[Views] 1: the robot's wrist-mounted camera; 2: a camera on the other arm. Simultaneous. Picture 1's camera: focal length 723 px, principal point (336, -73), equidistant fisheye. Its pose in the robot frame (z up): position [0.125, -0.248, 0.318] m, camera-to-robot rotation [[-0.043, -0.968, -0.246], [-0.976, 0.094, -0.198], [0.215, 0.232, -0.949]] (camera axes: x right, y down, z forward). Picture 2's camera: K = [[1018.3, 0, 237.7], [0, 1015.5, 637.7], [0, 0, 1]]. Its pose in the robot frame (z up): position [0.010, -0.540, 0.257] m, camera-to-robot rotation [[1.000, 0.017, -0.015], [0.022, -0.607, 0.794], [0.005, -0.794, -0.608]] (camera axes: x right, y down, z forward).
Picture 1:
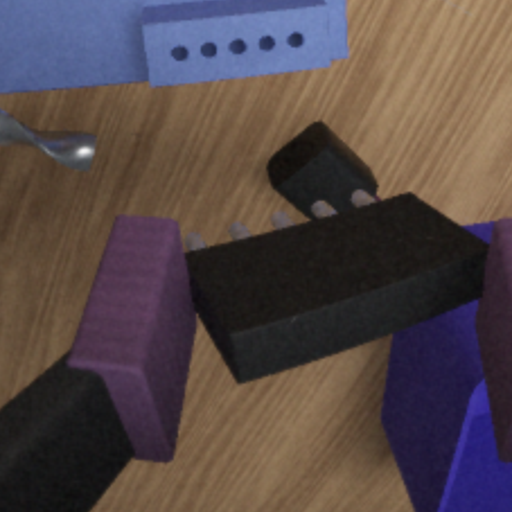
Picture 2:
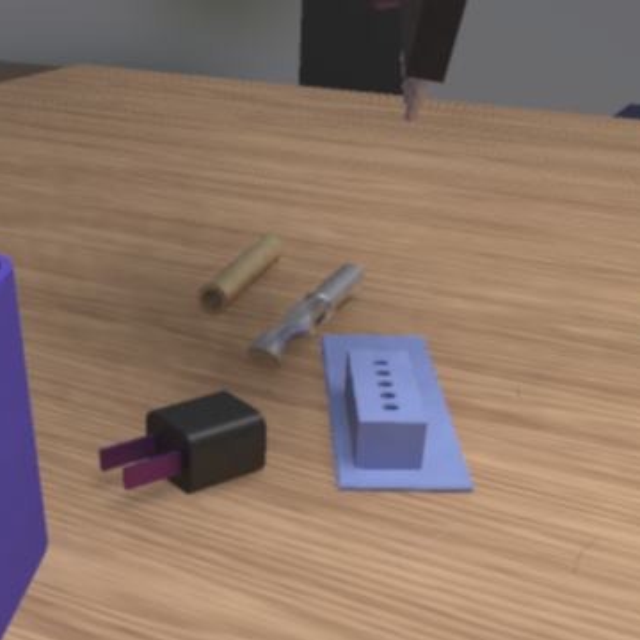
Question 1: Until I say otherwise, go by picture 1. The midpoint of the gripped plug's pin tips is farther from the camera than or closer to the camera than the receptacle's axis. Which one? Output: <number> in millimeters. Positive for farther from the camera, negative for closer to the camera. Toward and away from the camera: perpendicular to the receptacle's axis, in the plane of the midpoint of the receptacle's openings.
+1.3
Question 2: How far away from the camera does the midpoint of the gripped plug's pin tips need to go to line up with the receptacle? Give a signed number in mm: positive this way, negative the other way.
-1.3
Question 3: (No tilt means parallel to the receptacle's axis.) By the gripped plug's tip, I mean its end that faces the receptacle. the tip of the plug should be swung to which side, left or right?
right
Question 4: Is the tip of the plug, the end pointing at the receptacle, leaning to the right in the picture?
No
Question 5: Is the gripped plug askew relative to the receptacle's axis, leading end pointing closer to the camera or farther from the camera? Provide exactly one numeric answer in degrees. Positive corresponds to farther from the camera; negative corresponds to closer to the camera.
+6.5
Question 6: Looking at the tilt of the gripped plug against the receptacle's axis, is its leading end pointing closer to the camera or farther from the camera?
Farther
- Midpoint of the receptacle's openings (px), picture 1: (237, 47)
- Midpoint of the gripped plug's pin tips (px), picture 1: (279, 219)
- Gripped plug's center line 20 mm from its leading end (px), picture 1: (328, 270)
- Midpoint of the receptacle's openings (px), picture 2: (384, 383)
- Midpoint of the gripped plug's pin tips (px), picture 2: (408, 88)
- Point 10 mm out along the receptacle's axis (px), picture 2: (388, 350)
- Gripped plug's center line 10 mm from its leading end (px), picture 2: (419, 45)
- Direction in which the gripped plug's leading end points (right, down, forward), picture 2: [-0.14, 0.61, 0.78]
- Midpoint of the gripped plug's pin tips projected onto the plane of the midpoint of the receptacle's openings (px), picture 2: (380, 383)
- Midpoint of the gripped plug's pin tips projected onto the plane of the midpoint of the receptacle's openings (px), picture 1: (238, 52)
